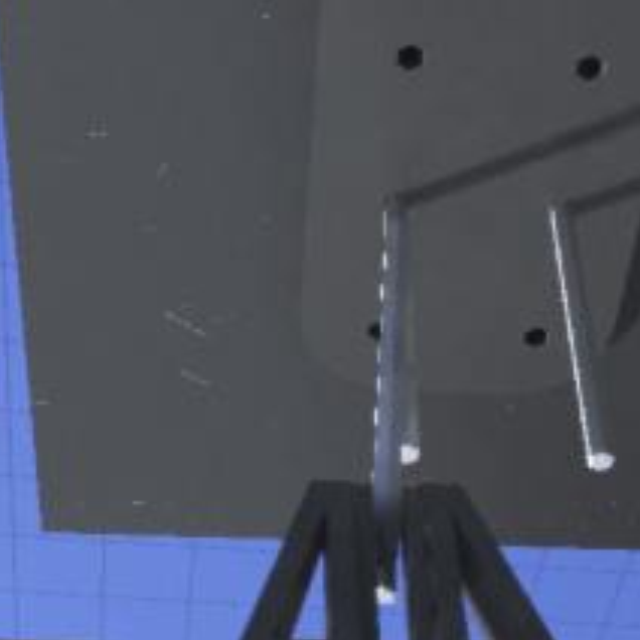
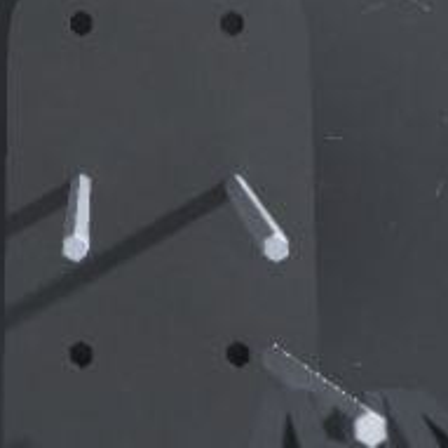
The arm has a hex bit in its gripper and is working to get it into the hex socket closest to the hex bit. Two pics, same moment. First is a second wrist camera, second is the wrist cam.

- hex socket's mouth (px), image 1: [410, 58]
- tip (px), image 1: [397, 226]
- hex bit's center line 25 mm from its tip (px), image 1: [390, 392]
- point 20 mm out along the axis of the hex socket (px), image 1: [417, 152]
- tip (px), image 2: [272, 358]
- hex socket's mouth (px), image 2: [237, 355]
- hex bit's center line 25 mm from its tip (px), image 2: [312, 387]
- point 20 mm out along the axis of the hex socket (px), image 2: [253, 397]
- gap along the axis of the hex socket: 26 mm
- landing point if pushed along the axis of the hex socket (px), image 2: [250, 308]
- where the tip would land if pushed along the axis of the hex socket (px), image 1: [391, 98]

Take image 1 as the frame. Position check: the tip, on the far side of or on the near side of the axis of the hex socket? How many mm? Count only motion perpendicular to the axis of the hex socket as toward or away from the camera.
6 mm to the far side

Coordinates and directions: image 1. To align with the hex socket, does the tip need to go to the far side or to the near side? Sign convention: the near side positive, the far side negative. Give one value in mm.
6

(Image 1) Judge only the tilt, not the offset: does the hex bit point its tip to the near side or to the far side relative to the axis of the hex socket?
near side

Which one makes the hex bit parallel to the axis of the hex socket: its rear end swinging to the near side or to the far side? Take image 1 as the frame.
near side

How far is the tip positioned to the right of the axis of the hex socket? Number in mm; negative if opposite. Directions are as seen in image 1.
-3

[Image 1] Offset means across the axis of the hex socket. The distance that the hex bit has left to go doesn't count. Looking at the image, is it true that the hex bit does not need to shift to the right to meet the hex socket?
No

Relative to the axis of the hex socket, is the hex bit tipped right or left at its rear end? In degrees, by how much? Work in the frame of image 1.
4° left

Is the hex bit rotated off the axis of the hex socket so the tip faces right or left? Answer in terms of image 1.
right
